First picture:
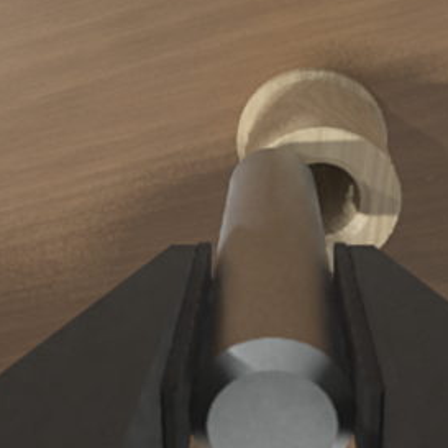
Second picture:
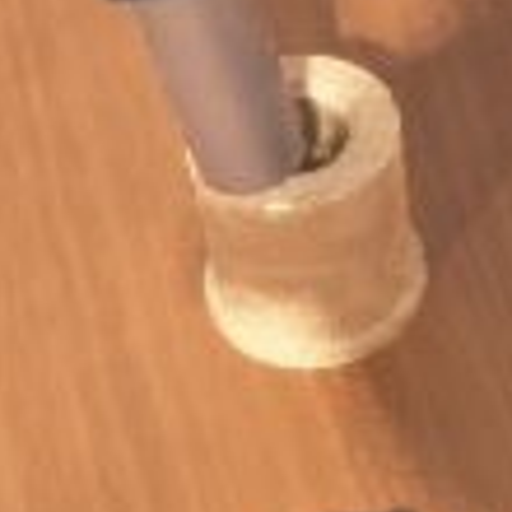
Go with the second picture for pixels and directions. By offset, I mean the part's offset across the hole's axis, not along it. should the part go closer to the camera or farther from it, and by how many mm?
farther from the camera, 8.6 mm
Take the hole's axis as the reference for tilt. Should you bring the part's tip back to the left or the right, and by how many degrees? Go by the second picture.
The left, 7°
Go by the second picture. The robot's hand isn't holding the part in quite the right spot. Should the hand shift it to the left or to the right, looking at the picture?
It should shift it to the right.
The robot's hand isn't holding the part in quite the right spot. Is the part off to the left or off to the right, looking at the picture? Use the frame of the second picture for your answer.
It's off to the left.
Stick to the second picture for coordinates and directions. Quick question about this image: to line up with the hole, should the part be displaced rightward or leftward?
It should be displaced rightward.
